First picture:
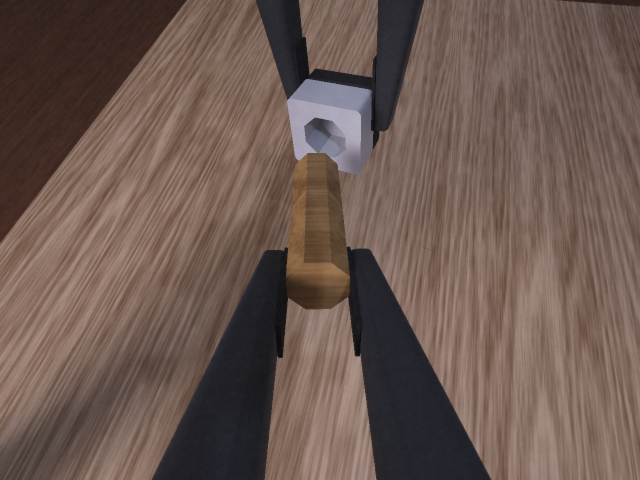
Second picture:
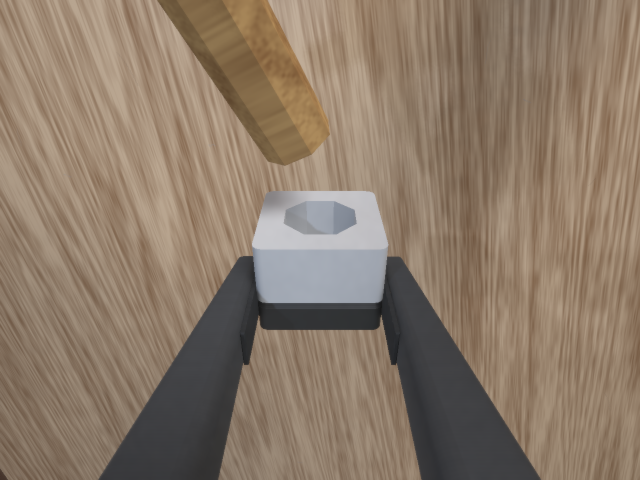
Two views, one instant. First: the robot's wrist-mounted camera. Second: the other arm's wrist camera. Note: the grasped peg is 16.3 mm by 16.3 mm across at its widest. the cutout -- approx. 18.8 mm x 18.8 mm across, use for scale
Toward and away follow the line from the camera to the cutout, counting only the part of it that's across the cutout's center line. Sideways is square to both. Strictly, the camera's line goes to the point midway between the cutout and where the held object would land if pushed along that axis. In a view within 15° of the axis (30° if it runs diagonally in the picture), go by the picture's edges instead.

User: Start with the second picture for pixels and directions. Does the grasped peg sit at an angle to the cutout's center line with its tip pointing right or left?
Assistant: right
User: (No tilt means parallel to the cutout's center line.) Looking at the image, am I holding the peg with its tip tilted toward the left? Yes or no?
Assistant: No
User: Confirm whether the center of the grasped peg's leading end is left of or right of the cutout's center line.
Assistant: left
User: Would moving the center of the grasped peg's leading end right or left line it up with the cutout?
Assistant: right
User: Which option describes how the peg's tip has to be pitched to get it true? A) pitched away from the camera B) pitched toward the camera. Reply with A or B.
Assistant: B
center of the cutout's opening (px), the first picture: (324, 138)
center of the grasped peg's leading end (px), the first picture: (316, 172)
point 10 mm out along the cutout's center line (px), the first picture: (315, 152)
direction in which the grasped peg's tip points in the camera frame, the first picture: [-0.01, -0.58, 0.81]
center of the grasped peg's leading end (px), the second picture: (298, 140)
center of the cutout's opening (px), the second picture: (320, 216)
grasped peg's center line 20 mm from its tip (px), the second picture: (253, 65)
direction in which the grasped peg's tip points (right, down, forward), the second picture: [0.42, 0.63, 0.65]
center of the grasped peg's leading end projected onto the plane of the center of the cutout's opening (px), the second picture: (300, 215)
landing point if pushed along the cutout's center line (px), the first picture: (336, 142)
